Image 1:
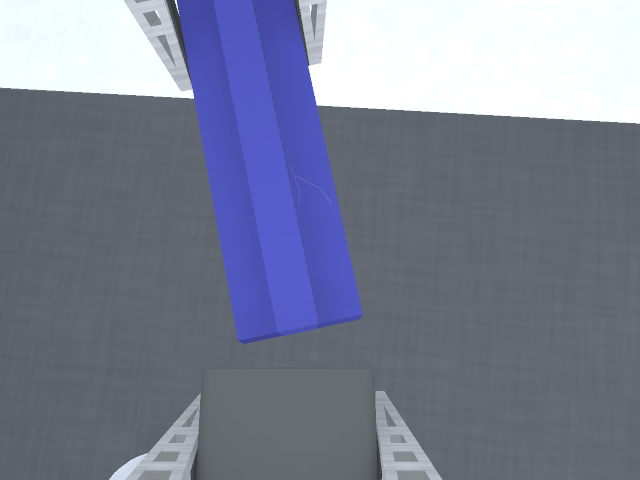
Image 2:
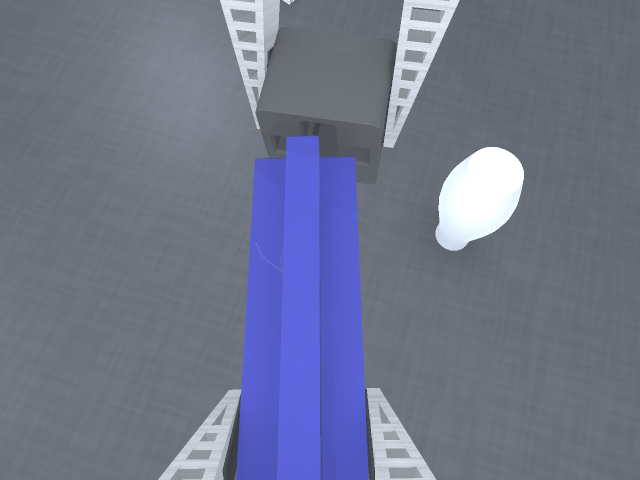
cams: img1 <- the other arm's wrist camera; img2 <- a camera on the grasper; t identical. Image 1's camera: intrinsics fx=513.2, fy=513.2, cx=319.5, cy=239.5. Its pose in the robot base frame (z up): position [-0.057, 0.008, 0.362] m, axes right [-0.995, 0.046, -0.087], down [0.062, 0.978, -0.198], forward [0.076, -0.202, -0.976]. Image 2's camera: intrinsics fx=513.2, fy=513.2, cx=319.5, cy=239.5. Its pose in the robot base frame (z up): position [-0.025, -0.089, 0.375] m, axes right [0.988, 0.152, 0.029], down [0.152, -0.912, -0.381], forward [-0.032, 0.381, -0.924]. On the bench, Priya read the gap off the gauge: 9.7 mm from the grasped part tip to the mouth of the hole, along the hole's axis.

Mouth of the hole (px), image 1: (292, 367)
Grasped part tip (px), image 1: (302, 331)
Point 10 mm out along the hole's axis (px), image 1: (293, 332)
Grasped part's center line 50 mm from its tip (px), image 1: (268, 162)
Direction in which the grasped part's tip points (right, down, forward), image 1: [0.20, 0.97, -0.16]
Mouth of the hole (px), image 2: (320, 150)
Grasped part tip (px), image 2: (305, 163)
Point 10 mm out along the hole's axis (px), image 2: (315, 174)
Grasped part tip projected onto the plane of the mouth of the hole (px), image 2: (311, 140)
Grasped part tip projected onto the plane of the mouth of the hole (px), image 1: (302, 367)

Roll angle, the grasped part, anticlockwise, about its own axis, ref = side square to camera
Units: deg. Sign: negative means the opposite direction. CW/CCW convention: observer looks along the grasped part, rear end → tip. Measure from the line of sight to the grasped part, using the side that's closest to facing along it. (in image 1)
-2.9

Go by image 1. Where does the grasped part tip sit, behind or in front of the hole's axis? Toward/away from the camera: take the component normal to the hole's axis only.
In front

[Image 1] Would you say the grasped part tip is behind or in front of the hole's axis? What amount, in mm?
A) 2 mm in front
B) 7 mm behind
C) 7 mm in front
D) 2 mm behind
C

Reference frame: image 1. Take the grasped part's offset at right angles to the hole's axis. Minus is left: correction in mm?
-3 mm

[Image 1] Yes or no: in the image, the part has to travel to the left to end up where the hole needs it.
Yes

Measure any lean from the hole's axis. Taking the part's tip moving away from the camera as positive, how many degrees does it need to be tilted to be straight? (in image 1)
-4.5°

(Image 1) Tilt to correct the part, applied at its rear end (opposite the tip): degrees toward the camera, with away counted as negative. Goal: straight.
-4.5°

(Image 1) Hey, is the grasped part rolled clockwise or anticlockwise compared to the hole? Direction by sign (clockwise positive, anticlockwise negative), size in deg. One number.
+0.8
